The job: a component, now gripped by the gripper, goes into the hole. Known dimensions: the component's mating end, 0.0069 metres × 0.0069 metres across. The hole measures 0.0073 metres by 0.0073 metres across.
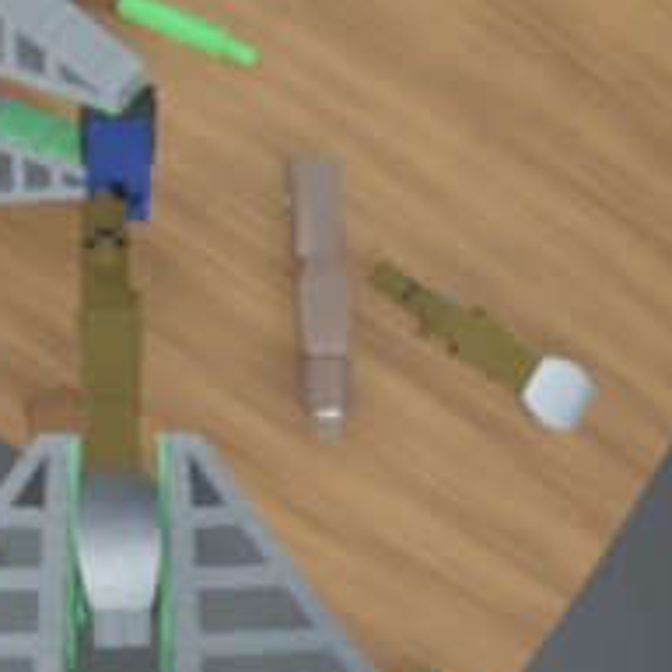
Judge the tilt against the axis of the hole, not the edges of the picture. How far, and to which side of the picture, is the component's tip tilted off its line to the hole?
2° to the left
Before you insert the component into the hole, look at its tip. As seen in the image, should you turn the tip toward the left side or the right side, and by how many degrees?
The right side, 2 degrees
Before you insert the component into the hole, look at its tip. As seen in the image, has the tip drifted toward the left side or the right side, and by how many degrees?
The left side, 2 degrees
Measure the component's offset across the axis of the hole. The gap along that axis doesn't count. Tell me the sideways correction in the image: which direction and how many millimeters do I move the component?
Right, 2.4 mm
